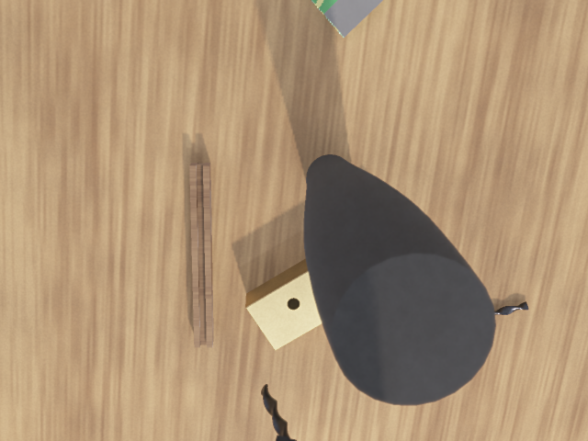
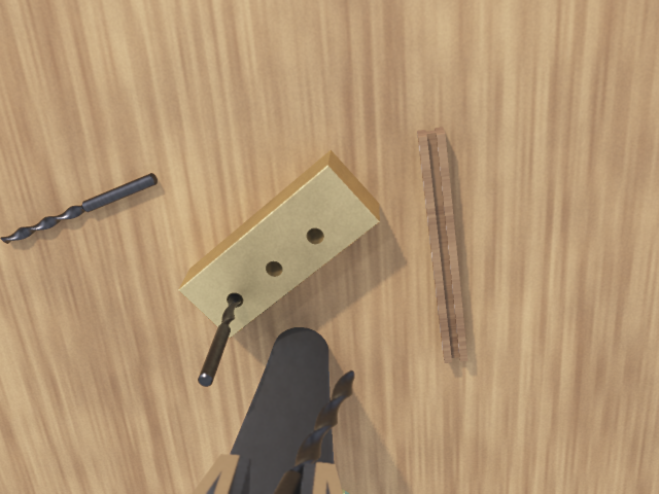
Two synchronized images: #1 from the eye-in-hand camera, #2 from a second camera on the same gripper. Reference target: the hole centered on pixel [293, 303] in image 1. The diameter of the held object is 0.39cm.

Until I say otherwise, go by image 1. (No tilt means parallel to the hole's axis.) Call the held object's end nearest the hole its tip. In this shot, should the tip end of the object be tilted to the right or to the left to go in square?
It should be tilted to the right.
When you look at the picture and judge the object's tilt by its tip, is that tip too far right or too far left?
The tip is too far left.
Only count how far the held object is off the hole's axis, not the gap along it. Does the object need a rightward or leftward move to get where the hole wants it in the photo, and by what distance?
Rightward, 11.8 mm
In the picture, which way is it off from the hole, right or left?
left
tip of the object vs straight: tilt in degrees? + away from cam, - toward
-5°
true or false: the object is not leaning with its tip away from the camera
true
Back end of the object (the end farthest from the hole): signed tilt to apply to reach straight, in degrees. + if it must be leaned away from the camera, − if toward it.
-5°
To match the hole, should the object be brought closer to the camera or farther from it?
Farther
